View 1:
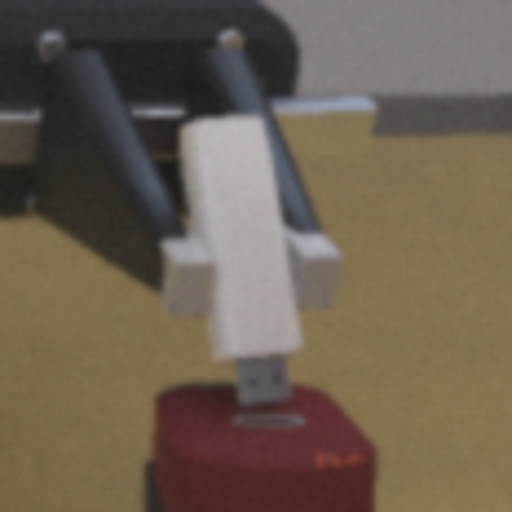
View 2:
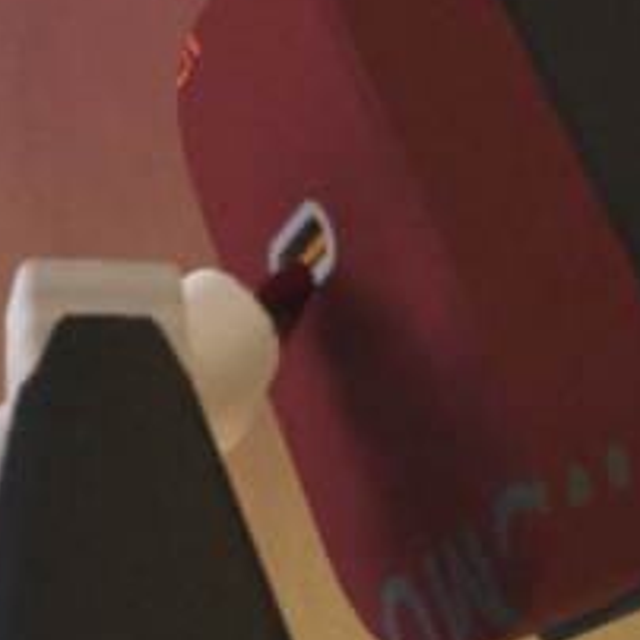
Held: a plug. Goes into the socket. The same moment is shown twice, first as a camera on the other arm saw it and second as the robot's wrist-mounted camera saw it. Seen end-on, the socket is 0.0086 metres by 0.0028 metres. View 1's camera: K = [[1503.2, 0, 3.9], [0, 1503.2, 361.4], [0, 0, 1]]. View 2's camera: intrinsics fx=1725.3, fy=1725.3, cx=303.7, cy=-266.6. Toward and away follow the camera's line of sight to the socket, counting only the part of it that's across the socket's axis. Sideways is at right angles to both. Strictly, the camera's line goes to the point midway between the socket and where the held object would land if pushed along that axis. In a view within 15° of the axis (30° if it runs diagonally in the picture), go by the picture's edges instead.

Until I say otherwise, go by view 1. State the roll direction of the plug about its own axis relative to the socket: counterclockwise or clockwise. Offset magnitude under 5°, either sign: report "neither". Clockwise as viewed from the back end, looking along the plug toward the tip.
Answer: Counterclockwise

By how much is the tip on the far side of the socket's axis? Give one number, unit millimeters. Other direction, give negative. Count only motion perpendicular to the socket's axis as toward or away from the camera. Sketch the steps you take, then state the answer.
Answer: View 1: tip at (265, 403), socket at (268, 421)
View 2: tip at (290, 300), socket at (301, 255)
Let g be the gap along the axis, d the offset away from view 1's camera, and s the offset to the right in view 1
s ≈ -0.4 mm
In view 1 it looks 2.7 mm out along the axis: 0.97 g + 0.25 d = 2.7
In view 2 it looks 2.7 mm across the axis (down is positive): 0.99 d + 0.13 s = 2.7
Solving: g = 2.1 mm, d = 2.8 mm
=> 2.8

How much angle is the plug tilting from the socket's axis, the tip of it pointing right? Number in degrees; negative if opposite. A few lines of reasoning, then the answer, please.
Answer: Tip at (265, 403)
30 mm back along its center line: (234, 212)
If it were straight, that would be at (272, 206)
The difference has a component of 38.0 px left
At about 6.71 px/mm, that's 38.0 / 6.71 = 5.7 mm
Its back end leans asin(5.7 / 30) = 11° that way, so its tip points right
=> 11

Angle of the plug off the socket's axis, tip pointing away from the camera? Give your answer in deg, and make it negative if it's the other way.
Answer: -18
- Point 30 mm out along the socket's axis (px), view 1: (274, 222)
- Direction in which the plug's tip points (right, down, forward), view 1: [0.14, 0.98, -0.13]
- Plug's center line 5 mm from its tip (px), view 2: (241, 337)
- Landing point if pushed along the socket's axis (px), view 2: (316, 293)
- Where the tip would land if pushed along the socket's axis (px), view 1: (265, 416)
